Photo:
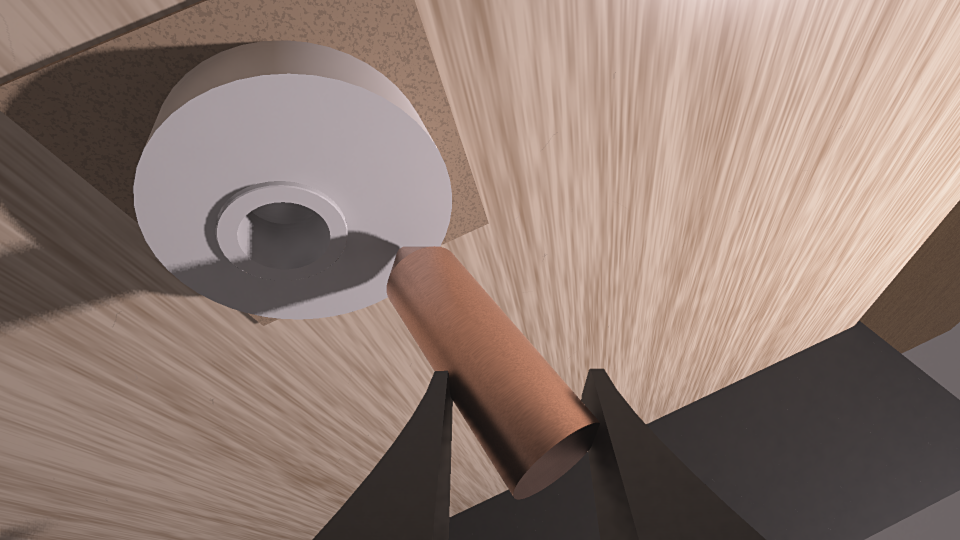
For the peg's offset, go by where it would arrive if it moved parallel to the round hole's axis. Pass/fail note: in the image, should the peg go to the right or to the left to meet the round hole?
To the left
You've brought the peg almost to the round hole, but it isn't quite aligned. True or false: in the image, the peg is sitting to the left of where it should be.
False
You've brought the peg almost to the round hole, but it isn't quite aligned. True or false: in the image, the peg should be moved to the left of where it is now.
True
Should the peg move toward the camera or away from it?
toward
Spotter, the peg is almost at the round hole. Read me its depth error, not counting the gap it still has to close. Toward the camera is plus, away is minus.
-15.7 mm
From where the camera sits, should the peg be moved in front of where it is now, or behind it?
in front
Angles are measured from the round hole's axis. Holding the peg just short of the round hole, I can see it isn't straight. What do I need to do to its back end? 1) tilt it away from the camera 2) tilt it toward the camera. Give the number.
1
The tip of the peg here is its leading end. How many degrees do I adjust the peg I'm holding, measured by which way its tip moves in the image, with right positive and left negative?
12°
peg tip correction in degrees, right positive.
12
